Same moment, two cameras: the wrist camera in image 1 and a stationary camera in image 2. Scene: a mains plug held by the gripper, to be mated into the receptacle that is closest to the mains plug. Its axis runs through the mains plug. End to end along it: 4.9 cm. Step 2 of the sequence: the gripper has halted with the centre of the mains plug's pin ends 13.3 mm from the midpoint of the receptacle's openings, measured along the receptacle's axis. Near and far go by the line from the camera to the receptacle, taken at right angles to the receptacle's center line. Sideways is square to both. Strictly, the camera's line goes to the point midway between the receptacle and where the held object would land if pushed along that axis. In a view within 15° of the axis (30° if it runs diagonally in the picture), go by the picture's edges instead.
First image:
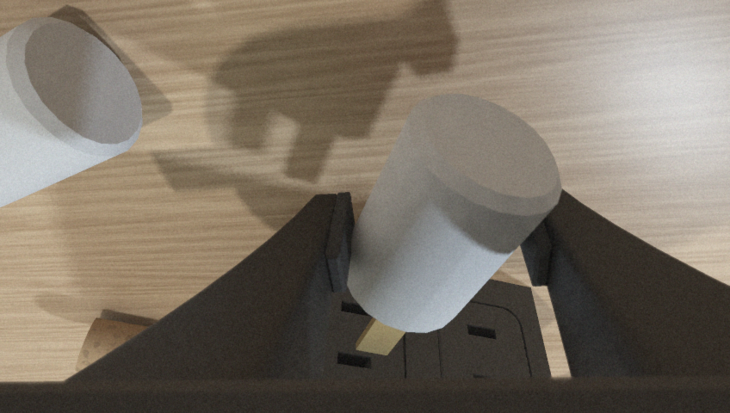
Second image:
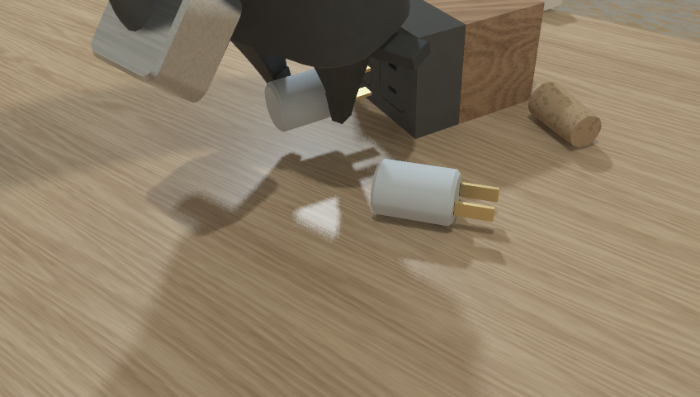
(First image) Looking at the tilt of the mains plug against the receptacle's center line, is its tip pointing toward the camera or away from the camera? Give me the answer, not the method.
Toward
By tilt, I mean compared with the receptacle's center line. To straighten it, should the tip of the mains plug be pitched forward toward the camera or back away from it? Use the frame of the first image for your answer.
The tip should be pitched back away from the camera.
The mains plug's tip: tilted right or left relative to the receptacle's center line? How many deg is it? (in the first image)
1° left
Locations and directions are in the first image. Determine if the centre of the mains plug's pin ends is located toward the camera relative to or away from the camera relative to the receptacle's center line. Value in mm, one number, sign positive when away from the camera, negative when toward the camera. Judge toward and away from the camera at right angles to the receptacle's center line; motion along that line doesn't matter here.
-4
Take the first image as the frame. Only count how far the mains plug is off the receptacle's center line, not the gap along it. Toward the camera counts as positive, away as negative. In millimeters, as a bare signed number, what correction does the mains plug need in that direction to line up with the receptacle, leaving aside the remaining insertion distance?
-4
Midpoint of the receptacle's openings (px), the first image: (355, 333)
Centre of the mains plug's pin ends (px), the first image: (371, 320)
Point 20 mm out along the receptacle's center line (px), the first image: (384, 287)
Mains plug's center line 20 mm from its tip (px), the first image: (409, 264)
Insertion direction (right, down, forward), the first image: [-0.29, 0.64, 0.71]
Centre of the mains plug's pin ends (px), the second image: (368, 78)
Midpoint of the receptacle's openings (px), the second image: (392, 78)
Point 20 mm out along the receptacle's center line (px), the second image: (356, 89)
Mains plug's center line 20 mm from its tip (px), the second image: (330, 90)
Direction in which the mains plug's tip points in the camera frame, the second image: [0.89, -0.33, 0.32]
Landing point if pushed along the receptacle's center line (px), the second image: (392, 71)
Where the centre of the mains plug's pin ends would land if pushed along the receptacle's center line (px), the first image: (353, 349)
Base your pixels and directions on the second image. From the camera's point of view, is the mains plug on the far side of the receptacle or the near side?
The near side
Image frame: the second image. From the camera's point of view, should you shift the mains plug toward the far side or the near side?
The far side
